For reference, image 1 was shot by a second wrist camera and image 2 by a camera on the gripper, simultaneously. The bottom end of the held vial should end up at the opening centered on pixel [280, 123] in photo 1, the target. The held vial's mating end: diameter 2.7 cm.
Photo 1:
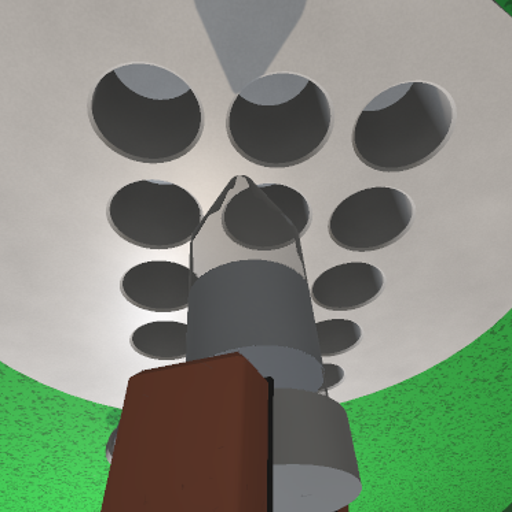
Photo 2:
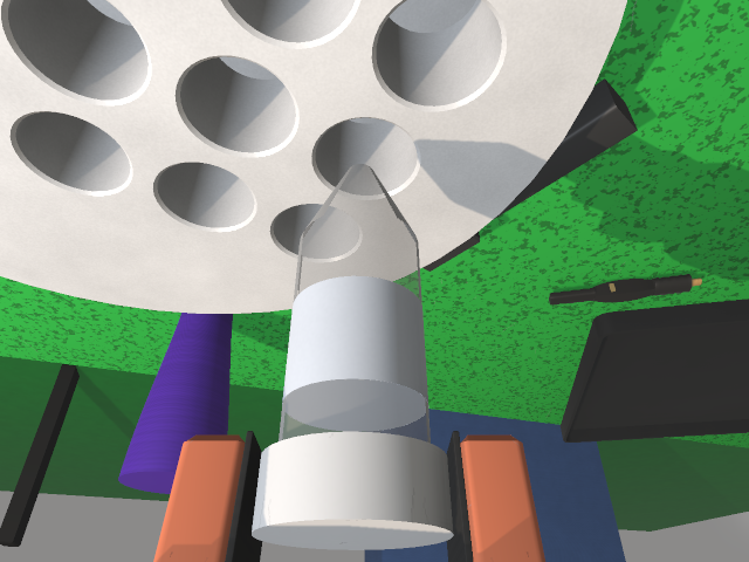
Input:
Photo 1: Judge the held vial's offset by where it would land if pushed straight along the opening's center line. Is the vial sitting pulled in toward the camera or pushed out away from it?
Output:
Pushed out away from the camera, 5.1 mm.
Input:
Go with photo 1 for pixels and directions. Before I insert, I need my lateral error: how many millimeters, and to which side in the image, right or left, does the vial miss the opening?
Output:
13.7 mm, left
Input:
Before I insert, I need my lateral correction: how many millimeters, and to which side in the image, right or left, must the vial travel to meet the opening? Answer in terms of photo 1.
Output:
13.7 mm, right
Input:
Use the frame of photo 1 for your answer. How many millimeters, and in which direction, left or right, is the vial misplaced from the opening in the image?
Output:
13.7 mm, left
